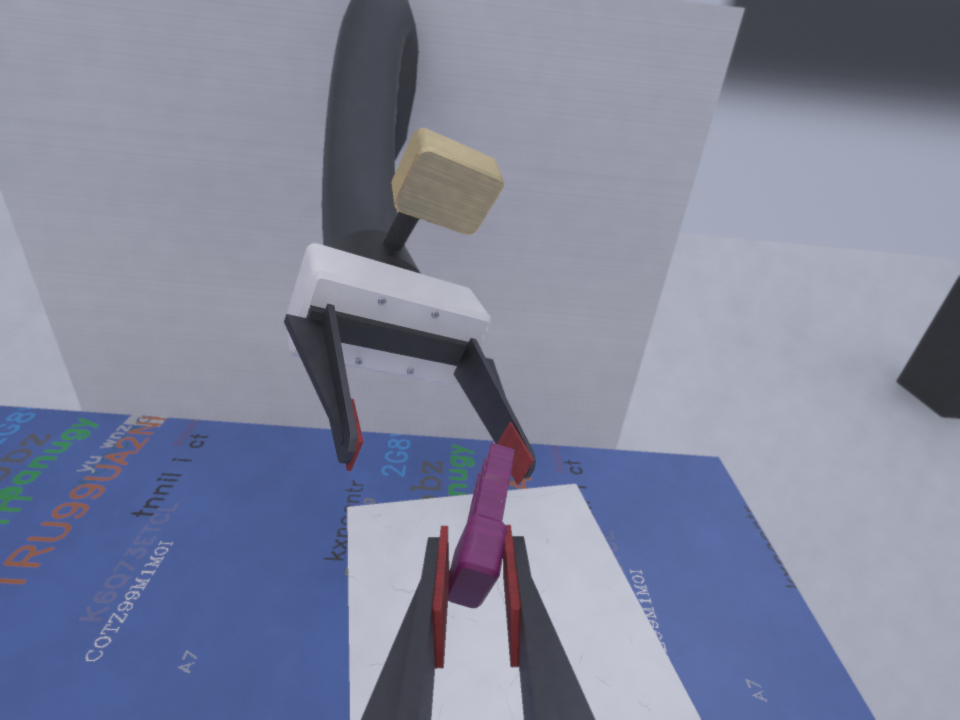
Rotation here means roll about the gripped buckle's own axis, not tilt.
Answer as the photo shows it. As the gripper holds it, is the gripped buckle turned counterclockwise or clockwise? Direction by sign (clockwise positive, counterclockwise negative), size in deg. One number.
13
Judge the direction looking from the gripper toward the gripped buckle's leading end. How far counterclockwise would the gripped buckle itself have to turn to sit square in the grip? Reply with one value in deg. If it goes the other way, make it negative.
13
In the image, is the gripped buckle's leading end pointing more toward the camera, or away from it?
Away
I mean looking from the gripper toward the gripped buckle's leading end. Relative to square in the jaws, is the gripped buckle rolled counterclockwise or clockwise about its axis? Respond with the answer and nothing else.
Clockwise
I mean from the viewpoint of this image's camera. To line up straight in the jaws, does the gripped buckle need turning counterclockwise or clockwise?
Counterclockwise
